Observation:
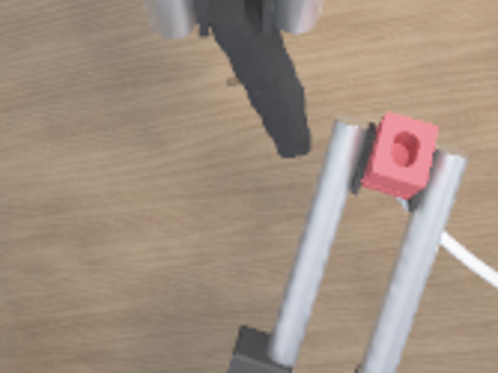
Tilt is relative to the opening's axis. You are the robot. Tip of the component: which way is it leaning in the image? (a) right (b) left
a
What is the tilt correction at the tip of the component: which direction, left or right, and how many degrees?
Left, 16°
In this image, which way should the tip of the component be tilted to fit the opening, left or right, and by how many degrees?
Left, 16 degrees
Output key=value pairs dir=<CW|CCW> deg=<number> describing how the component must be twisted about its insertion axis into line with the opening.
dir=CW deg=20
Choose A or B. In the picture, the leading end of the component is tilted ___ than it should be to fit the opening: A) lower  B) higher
A
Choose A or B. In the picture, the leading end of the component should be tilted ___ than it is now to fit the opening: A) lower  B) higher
B
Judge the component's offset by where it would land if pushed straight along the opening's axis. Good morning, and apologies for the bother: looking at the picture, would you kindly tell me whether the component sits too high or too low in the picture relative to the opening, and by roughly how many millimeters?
Too high, by 2.2 mm
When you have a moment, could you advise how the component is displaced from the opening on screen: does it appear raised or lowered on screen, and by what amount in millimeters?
Raised, 2.2 mm
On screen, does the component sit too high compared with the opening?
Yes
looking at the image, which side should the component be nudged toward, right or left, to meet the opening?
right
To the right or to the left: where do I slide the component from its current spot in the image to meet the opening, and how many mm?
To the right, 32.3 mm
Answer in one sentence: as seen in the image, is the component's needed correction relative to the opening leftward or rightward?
Its needed correction is rightward.
